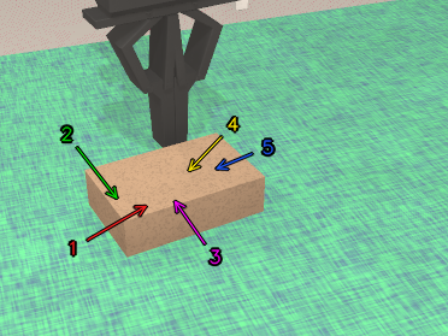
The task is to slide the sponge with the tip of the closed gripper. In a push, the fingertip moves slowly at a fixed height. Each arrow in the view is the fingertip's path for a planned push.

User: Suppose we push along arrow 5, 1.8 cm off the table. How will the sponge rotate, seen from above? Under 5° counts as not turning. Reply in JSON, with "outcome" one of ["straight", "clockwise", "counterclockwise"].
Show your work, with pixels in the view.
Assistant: The push goes from (251, 153) to (217, 168).
In the view, it goes mostly left.
The center of mass is at (174, 190).
The push's line passes through the center of mass.
Pushing left, through the center of mass, slides it with almost no turn.
Answer: {"outcome": "straight"}
